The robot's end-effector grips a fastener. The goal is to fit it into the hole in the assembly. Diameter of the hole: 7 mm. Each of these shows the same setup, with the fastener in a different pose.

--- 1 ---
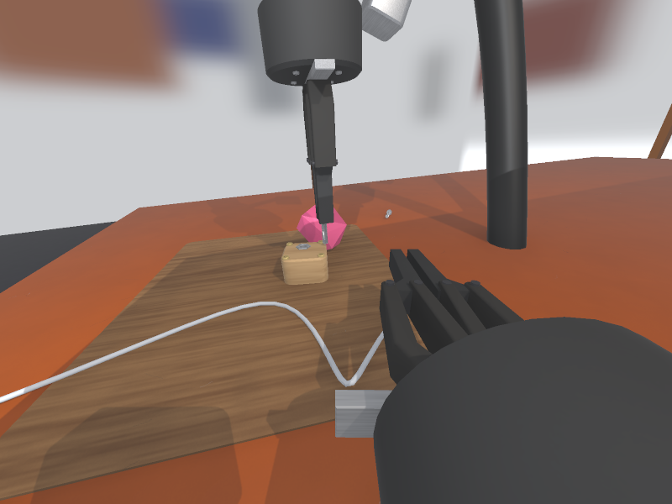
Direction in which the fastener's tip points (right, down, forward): [0.05, 0.91, 0.41]

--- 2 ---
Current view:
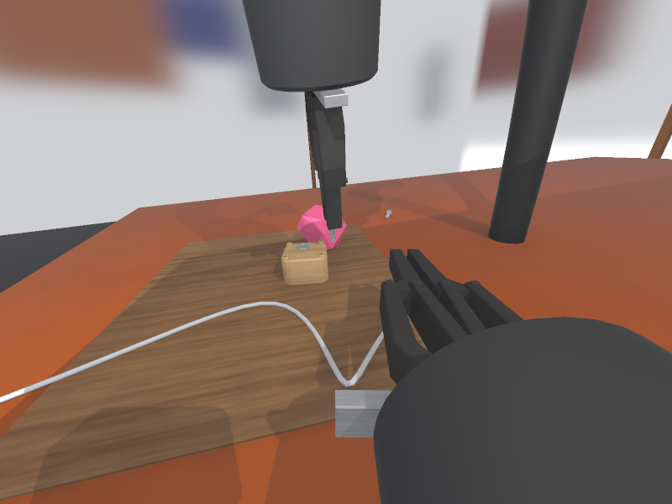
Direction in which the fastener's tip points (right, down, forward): [0.06, 0.71, 0.70]

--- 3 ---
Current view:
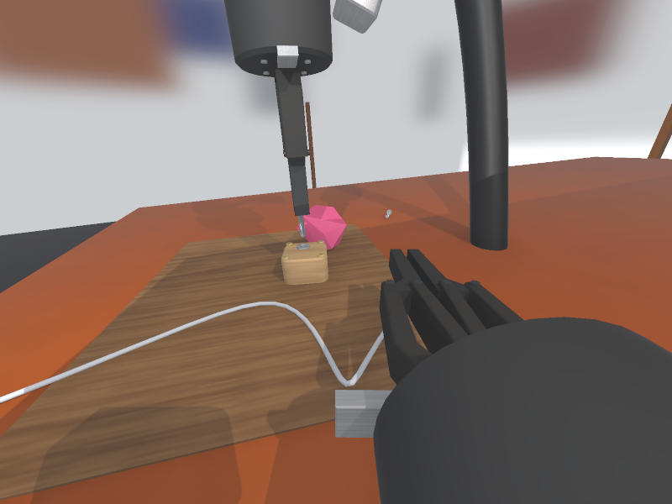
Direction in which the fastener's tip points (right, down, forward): [0.05, 0.91, 0.41]

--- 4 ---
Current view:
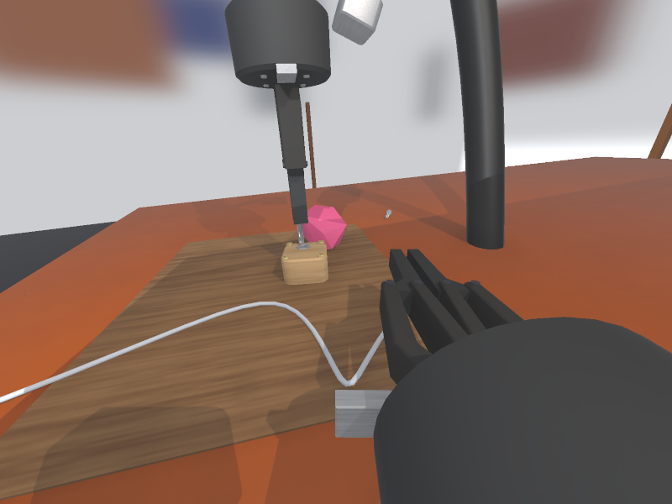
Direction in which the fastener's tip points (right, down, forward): [0.03, 0.88, 0.46]

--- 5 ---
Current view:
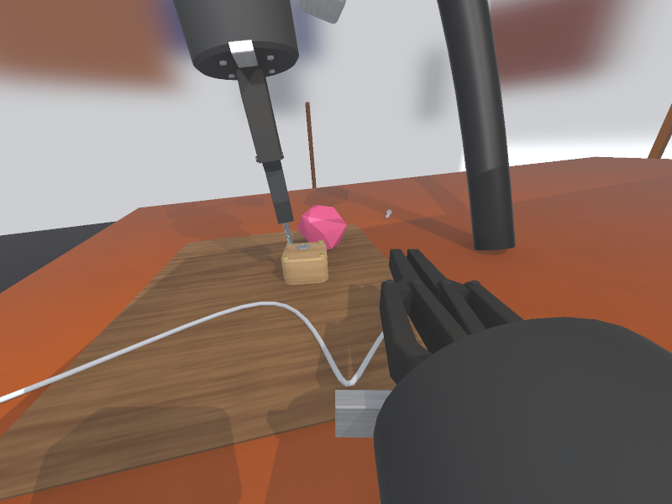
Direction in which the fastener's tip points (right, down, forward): [0.14, 0.90, 0.41]

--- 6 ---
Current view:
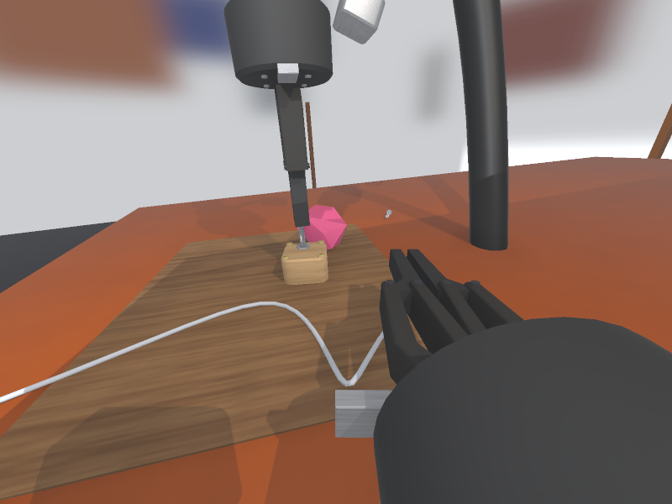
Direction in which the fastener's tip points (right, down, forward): [0.05, 0.91, 0.41]
